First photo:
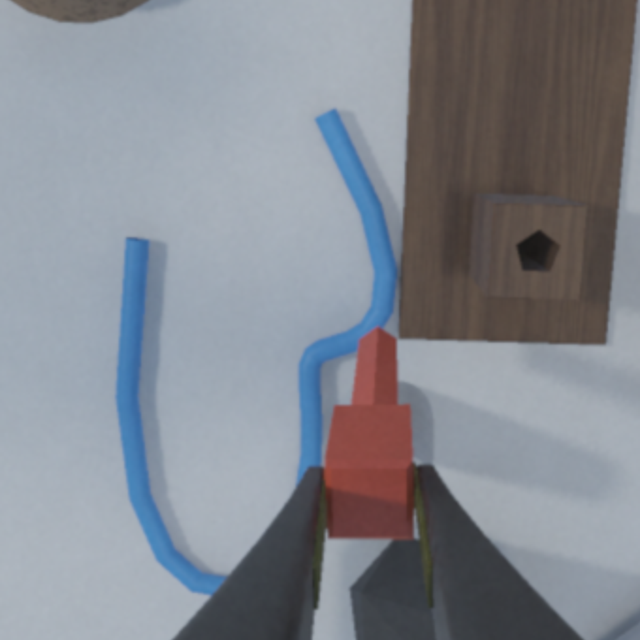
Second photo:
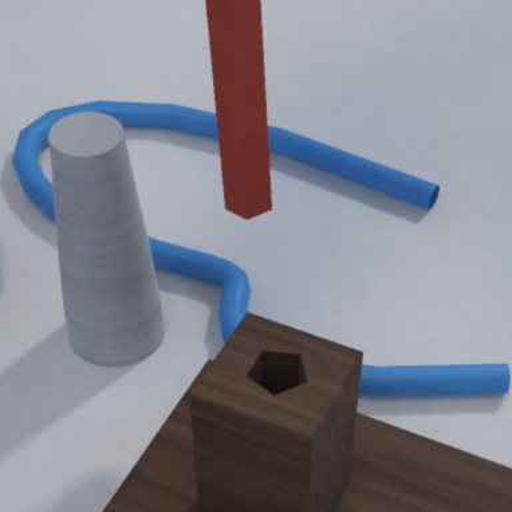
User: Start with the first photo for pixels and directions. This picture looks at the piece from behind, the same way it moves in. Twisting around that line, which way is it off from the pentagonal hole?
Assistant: Counterclockwise.
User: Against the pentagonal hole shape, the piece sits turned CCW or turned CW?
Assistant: CCW
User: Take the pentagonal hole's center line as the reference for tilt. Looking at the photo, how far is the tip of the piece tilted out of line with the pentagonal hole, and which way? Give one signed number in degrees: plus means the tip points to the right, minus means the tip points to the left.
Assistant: 1.8°
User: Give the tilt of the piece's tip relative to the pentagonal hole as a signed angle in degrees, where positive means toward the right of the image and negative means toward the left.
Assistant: +1.8°
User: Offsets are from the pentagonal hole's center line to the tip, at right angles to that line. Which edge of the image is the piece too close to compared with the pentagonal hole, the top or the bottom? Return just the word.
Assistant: bottom
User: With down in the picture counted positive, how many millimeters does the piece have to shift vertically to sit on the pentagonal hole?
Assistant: -21 mm
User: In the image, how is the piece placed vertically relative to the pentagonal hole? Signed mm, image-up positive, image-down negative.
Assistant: -21 mm
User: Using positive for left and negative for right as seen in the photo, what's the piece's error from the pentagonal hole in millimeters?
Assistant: +35 mm
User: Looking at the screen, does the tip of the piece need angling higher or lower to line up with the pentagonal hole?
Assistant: Lower
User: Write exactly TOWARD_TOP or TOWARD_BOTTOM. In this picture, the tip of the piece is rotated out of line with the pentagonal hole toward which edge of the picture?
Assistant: TOWARD_TOP
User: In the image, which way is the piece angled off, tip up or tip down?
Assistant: Tip up
